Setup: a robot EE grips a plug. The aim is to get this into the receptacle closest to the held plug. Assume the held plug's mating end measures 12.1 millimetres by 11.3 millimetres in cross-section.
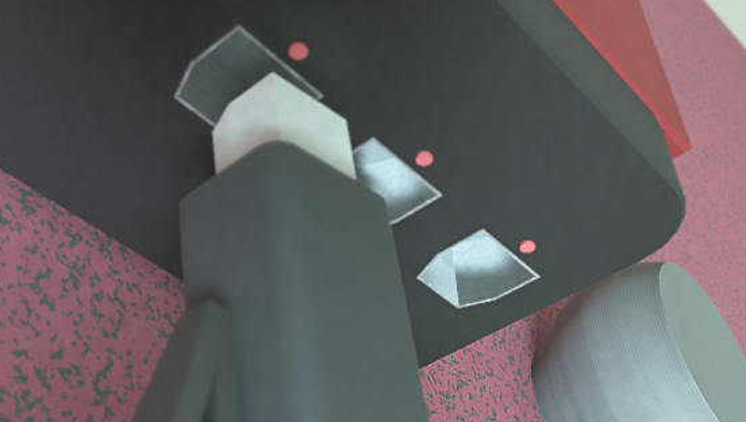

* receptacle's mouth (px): (242, 91)

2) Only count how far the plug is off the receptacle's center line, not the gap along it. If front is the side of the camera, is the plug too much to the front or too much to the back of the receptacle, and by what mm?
Too much to the back, 1 mm.
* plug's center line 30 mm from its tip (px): (303, 354)

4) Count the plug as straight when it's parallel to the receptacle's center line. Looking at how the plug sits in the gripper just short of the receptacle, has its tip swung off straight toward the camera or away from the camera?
Its tip has swung 7° toward the camera.

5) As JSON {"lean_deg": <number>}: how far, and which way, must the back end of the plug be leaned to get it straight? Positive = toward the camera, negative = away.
{"lean_deg": 7}

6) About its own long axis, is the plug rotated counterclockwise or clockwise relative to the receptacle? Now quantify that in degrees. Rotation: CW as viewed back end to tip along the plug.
0 deg
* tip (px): (273, 120)

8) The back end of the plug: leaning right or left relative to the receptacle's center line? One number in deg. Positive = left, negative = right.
-7

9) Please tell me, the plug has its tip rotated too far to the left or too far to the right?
Too far to the left.
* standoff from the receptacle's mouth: 3 mm
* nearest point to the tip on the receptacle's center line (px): (241, 109)
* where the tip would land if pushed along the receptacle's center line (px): (274, 103)
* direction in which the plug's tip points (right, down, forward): [-0.13, -0.81, 0.57]
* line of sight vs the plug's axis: 50 deg
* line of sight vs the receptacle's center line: 41 deg
